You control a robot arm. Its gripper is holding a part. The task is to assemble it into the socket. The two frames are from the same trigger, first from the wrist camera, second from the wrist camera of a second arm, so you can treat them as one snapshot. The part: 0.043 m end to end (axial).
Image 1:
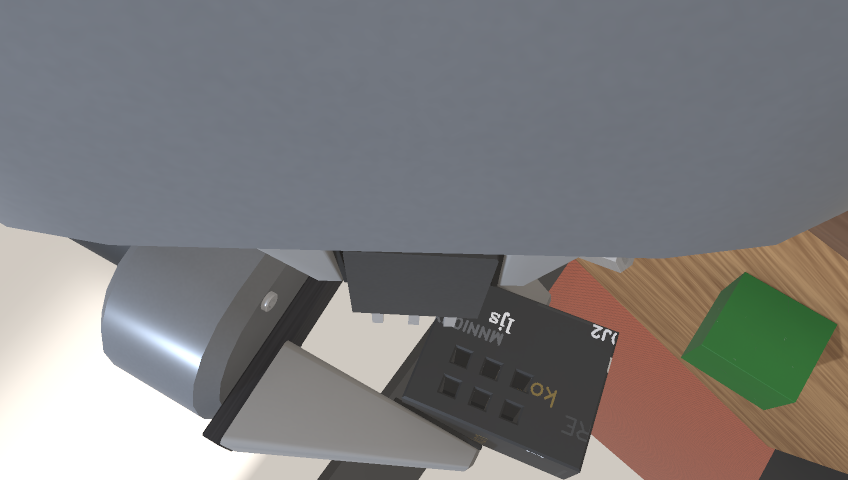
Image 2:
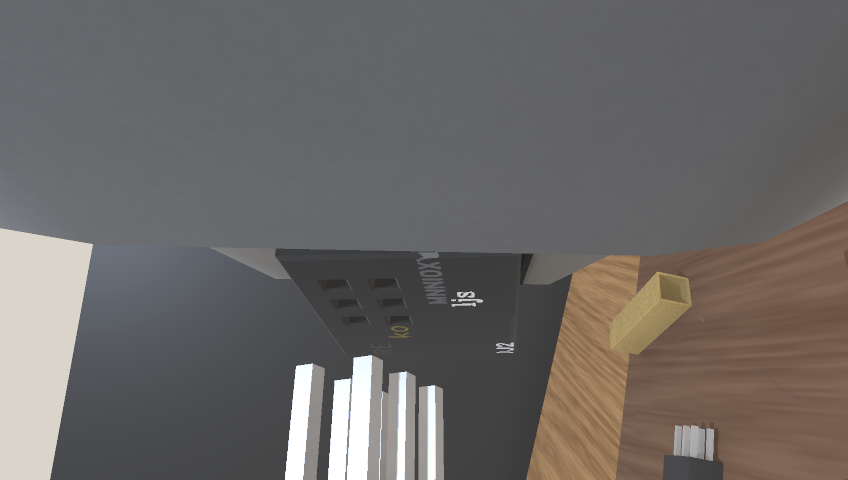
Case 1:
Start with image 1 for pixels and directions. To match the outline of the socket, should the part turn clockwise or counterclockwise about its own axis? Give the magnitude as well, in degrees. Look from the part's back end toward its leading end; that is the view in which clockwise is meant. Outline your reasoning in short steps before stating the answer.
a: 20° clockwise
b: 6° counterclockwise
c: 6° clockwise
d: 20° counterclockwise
Across its leading end, its midline runs from x=374, y=300 to x=454, y=305
Matched to the socket, that would run from x=377, y=288 to x=451, y=318
So it's rolled about 20° counterclockwise
=> a

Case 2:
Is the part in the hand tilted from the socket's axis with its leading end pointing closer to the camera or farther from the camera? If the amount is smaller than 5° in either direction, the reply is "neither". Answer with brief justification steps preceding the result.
If it were straight, the part would be seen about 20° from end-on
It's seen about 21° from end-on
Its back end leans 21 - 20 = 1° farther from the camera, so its leading end points closer to the camera
=> neither

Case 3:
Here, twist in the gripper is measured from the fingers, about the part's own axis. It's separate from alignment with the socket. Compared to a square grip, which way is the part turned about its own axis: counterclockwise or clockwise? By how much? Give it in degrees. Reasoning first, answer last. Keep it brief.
Across its leading end, its midline runs from x=374, y=300 to x=454, y=305
Square in the fingers, that would run from x=374, y=300 to x=454, y=305
So it's rolled about 0°
=> 0°

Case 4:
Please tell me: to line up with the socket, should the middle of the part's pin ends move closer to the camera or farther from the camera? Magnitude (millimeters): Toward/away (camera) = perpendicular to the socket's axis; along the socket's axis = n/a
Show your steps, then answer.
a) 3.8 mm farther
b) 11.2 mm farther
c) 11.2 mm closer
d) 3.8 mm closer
Image 1: leading end at x=414, y=303, socket at x=485, y=383
Image 2: leading end at x=374, y=378, socket at x=369, y=304
Let g be the gap along the axis, d the offset away from image 1's camera, and s the offset to the right in image 1
s ≈ -19.5 mm
In image 1 it looks 10.2 mm out along the axis: 0.24 g + 0.94 d + 0.25 s = 10.2
In image 2 it looks 9.1 mm out along the axis: 0.93 g - 0.16 d + 0.34 s = 9.1
Solving: g = 18.8 mm, d = 11.2 mm
=> c

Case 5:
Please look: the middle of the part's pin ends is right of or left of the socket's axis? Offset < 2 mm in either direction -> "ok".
left

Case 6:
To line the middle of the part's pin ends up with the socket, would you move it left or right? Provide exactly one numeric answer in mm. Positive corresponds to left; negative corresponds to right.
-19.5

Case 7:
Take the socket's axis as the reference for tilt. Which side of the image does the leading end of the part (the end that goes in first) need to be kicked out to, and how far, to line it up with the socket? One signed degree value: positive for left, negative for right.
-3°

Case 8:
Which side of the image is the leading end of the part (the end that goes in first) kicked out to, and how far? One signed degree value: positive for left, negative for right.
3°
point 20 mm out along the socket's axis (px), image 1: x=494, y=362
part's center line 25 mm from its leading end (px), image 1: x=418, y=256
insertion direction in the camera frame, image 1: [0.00, 0.44, 0.90]
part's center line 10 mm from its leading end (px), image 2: x=371, y=462
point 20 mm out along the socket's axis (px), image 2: x=359, y=422
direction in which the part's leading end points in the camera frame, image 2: [0.00, -0.90, 0.44]
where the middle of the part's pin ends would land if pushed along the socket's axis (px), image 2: x=384, y=245
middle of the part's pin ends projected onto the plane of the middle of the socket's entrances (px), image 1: x=415, y=328

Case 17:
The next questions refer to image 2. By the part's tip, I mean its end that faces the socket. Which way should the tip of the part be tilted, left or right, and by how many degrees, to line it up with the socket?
Right, 2 degrees
